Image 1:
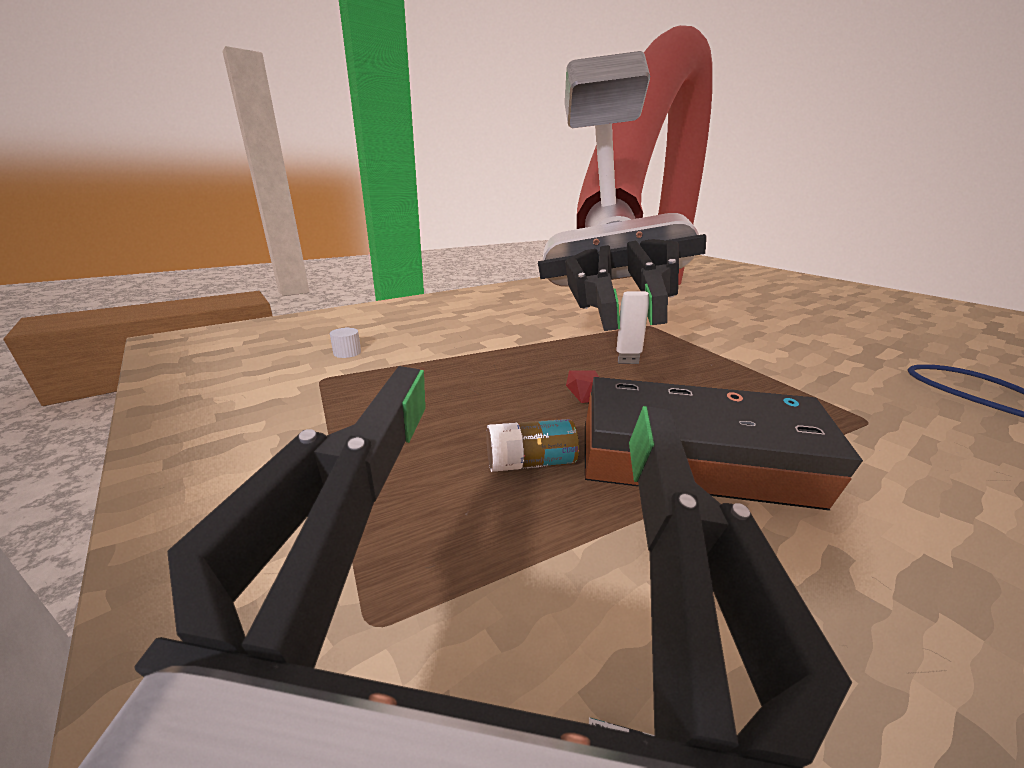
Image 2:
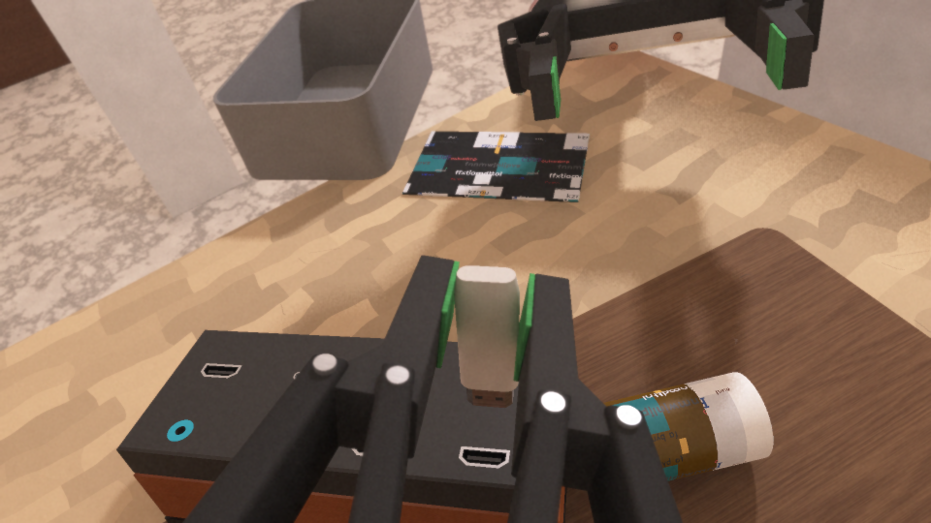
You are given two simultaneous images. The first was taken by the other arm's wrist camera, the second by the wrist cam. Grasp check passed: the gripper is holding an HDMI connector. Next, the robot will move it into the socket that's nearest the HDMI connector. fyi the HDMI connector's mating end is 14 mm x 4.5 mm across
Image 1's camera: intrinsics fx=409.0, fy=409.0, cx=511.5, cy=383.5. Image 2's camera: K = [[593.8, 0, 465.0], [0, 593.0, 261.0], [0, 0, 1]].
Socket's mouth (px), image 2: (483, 457)
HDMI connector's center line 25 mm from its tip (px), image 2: (488, 344)

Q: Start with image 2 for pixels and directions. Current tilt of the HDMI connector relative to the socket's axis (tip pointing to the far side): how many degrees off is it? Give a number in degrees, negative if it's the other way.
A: 1.4

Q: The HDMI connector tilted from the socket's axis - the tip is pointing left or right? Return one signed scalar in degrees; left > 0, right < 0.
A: 3.9

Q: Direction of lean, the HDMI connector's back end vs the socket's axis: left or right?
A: Right
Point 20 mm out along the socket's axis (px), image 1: (631, 363)
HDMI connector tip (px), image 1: (628, 362)
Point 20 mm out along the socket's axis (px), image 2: (477, 418)
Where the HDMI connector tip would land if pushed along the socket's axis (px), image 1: (622, 389)

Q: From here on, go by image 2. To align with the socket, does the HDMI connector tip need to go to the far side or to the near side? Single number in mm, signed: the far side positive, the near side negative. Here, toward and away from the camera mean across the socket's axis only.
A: -3.1

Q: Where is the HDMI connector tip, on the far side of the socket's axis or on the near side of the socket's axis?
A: Far side
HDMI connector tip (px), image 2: (489, 401)

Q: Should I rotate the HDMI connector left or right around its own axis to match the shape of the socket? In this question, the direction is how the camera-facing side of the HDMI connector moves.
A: Left

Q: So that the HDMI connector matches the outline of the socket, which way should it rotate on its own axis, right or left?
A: Left
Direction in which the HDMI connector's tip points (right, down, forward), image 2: [0.04, 0.79, 0.62]

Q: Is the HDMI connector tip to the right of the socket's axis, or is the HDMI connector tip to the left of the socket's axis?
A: Right

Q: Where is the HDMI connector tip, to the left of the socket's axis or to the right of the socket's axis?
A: Right
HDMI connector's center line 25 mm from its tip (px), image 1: (631, 330)
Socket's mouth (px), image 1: (626, 386)
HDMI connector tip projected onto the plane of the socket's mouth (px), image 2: (496, 447)
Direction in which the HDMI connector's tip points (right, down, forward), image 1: [0.06, 0.82, 0.57]
